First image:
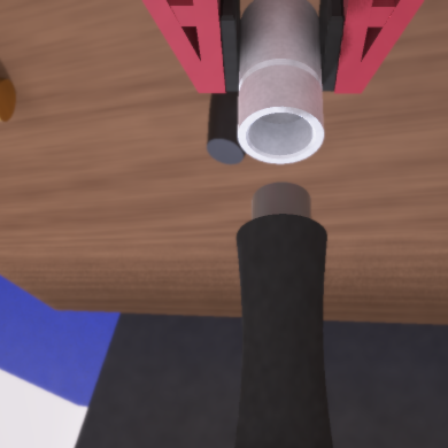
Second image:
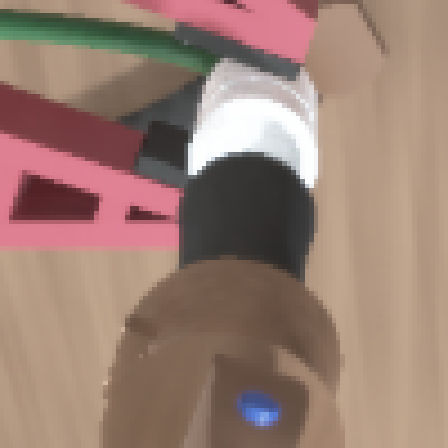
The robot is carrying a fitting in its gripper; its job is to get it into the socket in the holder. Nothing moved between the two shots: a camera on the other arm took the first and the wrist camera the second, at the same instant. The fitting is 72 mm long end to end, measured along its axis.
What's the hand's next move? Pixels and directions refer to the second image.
It's lined up and straight, so slide it straight in.

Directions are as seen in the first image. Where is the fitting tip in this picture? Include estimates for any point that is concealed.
[281, 198]

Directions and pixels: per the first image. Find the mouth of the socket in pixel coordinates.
[280, 137]

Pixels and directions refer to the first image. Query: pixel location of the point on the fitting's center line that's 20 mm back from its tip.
[282, 320]

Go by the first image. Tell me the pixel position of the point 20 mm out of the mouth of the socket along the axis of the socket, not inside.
[281, 248]

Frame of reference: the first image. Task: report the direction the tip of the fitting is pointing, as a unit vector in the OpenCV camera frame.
[0.00, -0.94, 0.33]

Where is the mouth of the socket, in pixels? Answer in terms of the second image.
[253, 162]

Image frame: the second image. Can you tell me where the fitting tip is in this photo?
[249, 196]

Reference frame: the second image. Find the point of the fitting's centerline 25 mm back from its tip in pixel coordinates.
[239, 287]

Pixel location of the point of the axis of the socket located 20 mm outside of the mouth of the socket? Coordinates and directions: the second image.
[246, 224]

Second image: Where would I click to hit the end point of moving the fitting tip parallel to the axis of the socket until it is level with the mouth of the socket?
[253, 162]

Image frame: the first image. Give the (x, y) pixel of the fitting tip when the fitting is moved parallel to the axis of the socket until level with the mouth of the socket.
[280, 137]
